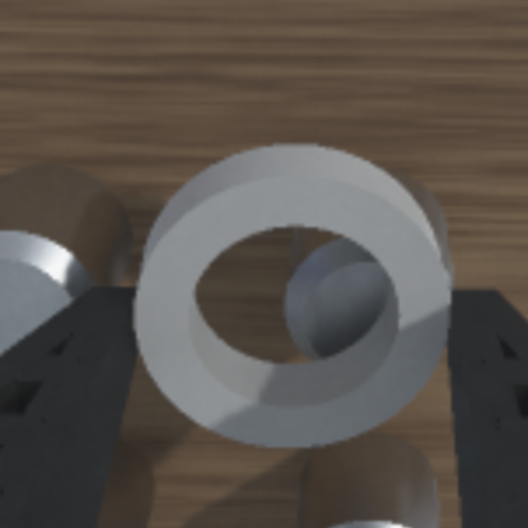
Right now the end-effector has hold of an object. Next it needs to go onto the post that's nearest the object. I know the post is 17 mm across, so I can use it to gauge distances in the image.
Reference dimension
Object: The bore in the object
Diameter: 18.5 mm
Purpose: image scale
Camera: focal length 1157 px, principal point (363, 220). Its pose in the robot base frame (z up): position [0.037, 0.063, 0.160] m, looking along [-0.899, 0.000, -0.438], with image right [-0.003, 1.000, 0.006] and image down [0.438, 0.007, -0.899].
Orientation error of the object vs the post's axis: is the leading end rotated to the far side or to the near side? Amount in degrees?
0.1° to the near side

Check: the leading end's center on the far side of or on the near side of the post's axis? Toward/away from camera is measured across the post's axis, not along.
near side

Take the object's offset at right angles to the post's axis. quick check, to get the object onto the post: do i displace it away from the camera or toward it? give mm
away from the camera, 5.2 mm

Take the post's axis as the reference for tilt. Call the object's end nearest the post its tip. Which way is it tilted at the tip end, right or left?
left

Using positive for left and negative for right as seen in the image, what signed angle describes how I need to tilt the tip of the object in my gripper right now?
-5.0°

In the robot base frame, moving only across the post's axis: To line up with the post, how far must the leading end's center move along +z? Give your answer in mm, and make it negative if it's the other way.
-5.6

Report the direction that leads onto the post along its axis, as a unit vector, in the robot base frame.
[-1.00, 0.00, 0.00]

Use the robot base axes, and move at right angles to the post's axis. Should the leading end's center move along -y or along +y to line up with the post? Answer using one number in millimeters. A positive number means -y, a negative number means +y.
-7.4

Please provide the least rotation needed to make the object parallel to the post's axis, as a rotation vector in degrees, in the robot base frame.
[0, 0, -5]

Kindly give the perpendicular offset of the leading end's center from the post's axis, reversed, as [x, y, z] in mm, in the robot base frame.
[0.0, 7.4, -5.6]

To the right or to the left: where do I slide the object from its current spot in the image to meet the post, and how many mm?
To the right, 7.6 mm

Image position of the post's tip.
(371, 320)

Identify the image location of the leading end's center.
(292, 280)

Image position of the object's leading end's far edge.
(287, 403)

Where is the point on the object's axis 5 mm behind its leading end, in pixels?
(294, 308)

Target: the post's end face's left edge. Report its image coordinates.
(304, 317)

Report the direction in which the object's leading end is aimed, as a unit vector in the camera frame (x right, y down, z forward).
[-0.08, -0.44, 0.89]

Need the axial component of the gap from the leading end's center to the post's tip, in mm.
2.3

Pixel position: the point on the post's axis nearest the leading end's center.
(371, 332)

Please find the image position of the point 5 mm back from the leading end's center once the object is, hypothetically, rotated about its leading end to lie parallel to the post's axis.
(289, 308)

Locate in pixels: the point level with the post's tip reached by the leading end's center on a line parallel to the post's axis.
(293, 269)
